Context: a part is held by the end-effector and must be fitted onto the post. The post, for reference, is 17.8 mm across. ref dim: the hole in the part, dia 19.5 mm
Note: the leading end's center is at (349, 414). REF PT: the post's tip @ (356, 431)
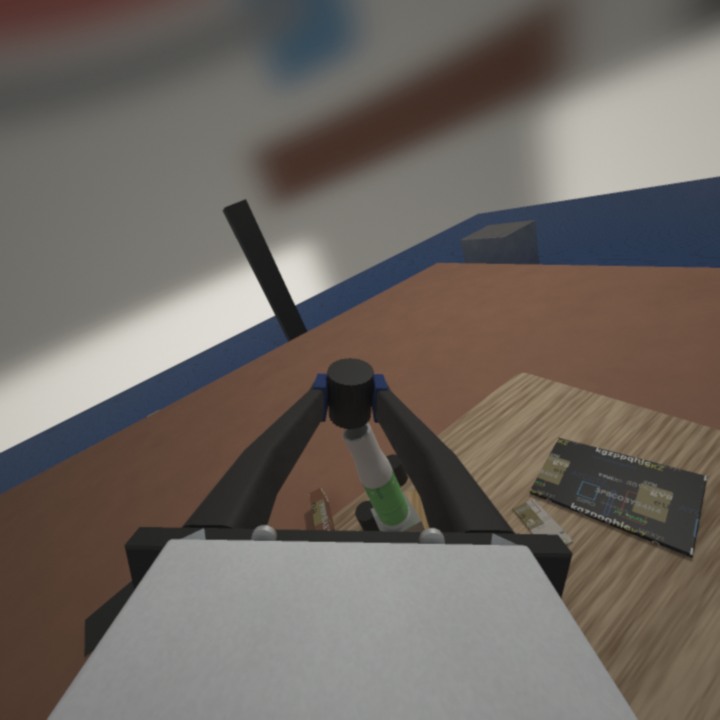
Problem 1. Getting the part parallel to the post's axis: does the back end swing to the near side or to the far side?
Far side

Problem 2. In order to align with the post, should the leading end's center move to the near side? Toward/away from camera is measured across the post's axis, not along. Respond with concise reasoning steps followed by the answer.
Leading end at (349, 414), post at (356, 431)
Gap along the axis ≈ 11.2 mm
Pushed straight on, it lands at (356, 428)
Its miss has a component of 2.7 px to the far side
Scale that way ≈ 1.01 px/mm
Offset = 2.7 / 1.01 = 2.7 mm
Answer: Yes

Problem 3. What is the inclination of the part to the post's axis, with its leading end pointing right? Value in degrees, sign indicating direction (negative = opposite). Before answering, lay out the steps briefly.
Leading end at (349, 414)
30 mm back along its center line: (350, 372)
If it were straight, that would be at (330, 372)
The difference has a component of 17.4 px right
At about 1.83 px/mm, that's 17.4 / 1.83 = 9.5 mm
Its back end leans asin(9.5 / 30) = 18° that way, so its leading end points left
Answer: -18
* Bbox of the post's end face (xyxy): [342, 420, 370, 441]
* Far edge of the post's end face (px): (352, 423)
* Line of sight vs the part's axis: 47°
